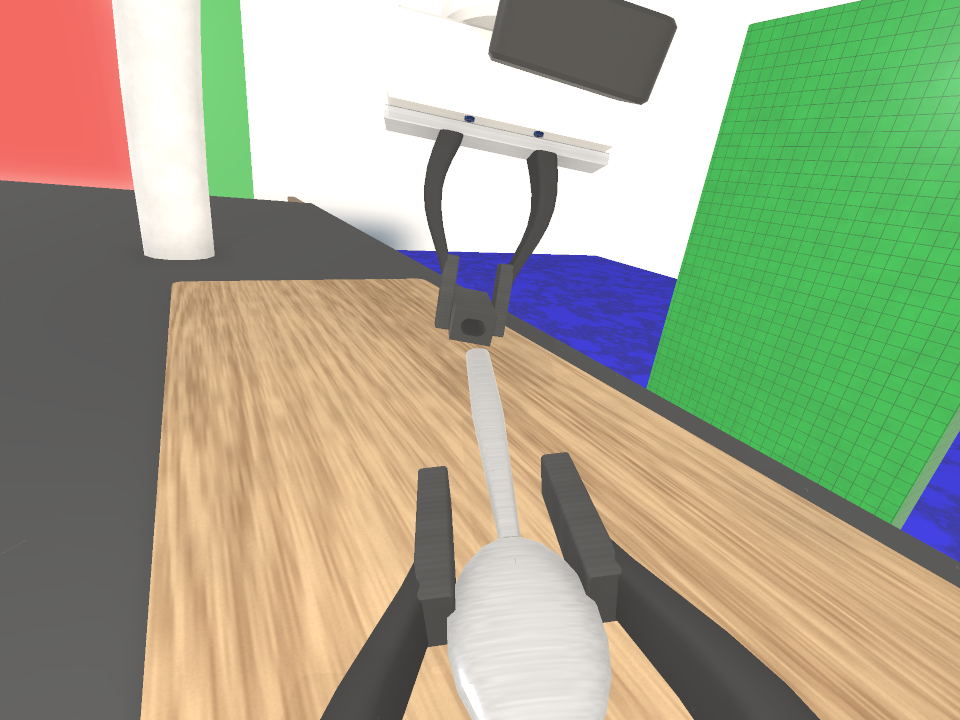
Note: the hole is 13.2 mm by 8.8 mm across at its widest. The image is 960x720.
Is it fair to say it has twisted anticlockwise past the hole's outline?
Yes
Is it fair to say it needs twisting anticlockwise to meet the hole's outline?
No
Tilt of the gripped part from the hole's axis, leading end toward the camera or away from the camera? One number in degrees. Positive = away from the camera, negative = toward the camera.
1
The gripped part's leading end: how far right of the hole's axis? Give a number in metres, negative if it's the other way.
-0.0013
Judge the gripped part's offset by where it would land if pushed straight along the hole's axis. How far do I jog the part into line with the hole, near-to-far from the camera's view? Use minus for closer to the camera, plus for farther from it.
-2.5 mm
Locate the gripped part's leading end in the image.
(477, 352)
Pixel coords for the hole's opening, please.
(473, 327)
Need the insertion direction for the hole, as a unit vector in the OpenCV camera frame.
[-0.10, -0.38, 0.92]
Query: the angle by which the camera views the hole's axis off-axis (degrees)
19
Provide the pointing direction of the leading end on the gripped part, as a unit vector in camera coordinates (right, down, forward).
[-0.07, -0.38, 0.92]
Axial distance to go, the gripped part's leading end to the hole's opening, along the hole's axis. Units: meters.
0.0274 m
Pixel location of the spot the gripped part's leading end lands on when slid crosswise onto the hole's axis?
(478, 346)
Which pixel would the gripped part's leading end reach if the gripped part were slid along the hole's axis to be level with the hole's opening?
(472, 332)
